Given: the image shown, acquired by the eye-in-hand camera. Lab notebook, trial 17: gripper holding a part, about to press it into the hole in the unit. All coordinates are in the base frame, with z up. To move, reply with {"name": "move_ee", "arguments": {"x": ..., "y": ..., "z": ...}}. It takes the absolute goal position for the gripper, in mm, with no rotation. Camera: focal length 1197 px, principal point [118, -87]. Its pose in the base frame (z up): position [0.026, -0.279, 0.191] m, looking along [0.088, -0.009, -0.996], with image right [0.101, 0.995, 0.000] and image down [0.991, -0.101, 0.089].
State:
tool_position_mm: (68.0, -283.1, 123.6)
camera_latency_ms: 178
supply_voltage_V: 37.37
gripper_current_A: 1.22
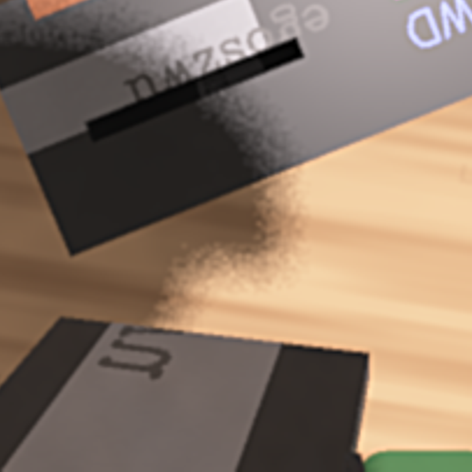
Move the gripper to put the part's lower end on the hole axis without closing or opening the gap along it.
{"name": "move_ee", "arguments": {"x": 57.0, "y": -280.9, "z": 123.6}}
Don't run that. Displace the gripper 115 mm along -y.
{"name": "move_ee", "arguments": {"x": 68.0, "y": -398.1, "z": 123.6}}
